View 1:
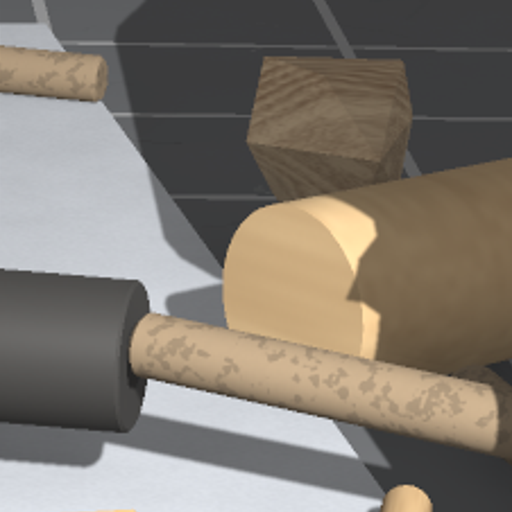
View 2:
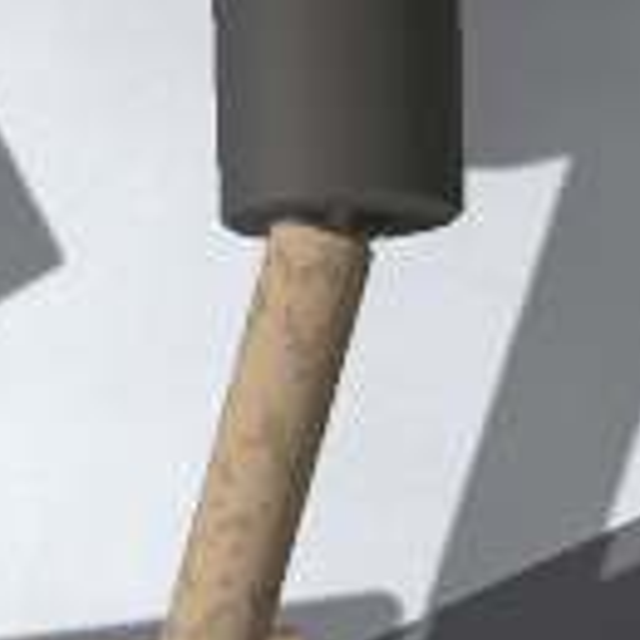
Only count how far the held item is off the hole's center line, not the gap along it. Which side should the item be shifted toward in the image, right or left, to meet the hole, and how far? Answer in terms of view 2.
Right, 1 mm
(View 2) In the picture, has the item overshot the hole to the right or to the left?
It has overshot to the left.
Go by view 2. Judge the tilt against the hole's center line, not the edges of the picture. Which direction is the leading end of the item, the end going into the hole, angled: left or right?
right
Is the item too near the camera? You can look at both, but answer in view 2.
Yes
